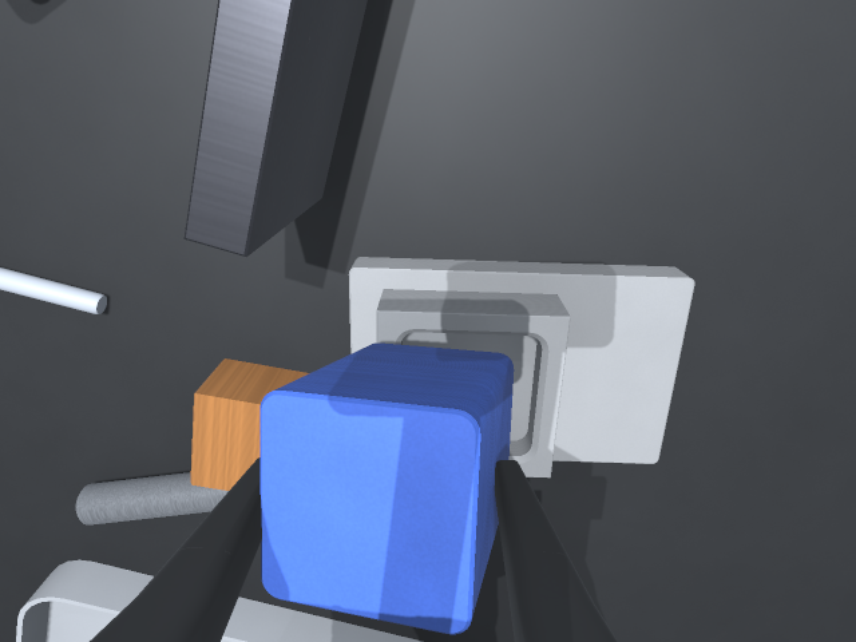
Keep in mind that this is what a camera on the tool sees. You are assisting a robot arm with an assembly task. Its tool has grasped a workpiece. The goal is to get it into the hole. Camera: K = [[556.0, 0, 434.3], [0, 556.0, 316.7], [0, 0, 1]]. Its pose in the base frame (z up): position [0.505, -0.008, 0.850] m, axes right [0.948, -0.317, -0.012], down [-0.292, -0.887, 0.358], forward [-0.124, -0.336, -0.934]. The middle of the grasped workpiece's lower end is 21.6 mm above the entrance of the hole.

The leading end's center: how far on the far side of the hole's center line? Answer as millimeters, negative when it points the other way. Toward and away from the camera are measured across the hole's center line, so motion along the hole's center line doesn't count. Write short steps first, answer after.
Leading end at (434, 421), hole at (468, 399)
Gap along the axis ≈ 21.6 mm
Pushed straight in, it lands at (435, 390)
Its miss has a component of 10.7 px nearer to the camera
Scale that way ≈ 2.44 px/mm
Offset = 10.7 / 2.44 = 4.4 mm
Final answer: -4.4
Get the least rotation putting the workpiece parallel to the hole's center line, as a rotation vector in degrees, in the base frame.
[17, 9, 0]
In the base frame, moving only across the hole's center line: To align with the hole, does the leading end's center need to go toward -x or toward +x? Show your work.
Move to the right ≈ 11.9 mm, along [0.96, -0.28, 0.00]
Move further from the camera ≈ 4.4 mm, along [-0.28, -0.96, 0.00]
x: 11.9 × 0.96 + 4.4 × -0.28 = 10.2 mm
Final answer: +x
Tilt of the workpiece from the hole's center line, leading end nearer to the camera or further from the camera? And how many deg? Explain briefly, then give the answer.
Leading end at (434, 421)
50 mm back along its center line: (384, 484)
If it were straight, that would be at (432, 532)
The difference has a component of 41.0 px nearer to the camera
At about 3.38 px/mm, that's 41.0 / 3.38 = 12.1 mm
Its tail end leans asin(12.1 / 50) = 14° that way, so its leading end points further from the camera
Final answer: further, 14 deg
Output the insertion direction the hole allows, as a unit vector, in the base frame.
[0.00, 0.00, -1.00]
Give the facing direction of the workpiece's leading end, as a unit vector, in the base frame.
[0.15, -0.29, -0.94]
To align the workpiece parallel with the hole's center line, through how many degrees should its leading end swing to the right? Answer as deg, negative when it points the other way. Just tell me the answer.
-13
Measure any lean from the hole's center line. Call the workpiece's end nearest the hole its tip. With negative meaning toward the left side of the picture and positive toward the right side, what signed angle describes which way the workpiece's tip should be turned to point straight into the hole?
-13°
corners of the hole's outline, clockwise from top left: (400, 333), (544, 338), (531, 459), (399, 455)
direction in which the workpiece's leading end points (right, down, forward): [0.24, -0.12, 0.96]
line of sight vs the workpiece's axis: 22 deg
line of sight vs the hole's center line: 30 deg
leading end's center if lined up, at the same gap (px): (471, 432)
